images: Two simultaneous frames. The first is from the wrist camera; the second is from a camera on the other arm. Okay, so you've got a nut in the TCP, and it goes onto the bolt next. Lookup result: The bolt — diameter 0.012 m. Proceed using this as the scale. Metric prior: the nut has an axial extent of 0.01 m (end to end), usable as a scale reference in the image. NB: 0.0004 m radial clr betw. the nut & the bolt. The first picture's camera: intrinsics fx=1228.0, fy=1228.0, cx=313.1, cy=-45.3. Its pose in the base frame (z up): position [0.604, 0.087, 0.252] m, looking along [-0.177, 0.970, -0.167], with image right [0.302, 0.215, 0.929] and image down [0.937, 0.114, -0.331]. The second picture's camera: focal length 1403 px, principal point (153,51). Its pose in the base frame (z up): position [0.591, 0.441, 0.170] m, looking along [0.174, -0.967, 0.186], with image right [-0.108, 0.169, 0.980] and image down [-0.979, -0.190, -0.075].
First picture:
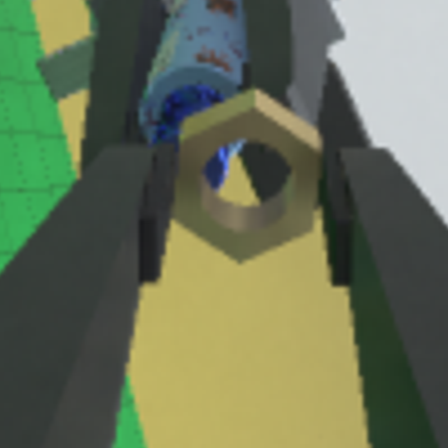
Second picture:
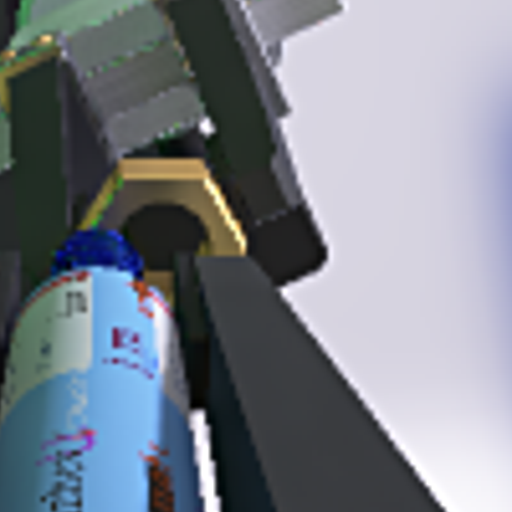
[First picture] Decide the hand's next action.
Shift the nut 9 mm left and 3 mm to the far side. Then guide it straight on.
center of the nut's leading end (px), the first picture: (247,162)
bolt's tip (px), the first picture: (186,168)
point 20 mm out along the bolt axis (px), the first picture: (178,219)
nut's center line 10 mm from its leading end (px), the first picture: (246,185)
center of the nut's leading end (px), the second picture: (163,249)
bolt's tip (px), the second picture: (96,270)
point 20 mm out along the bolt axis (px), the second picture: (96,226)
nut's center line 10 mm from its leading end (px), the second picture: (159,227)
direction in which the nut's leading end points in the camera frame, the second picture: [0.04, 0.16, -0.99]
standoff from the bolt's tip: 3 mm
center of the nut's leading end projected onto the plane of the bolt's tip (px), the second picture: (164,255)
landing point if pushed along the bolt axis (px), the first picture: (247,156)

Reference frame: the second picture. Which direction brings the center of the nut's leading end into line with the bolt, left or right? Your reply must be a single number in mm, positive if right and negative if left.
-9

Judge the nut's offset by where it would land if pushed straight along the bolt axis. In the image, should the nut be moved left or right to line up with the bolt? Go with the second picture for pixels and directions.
Left
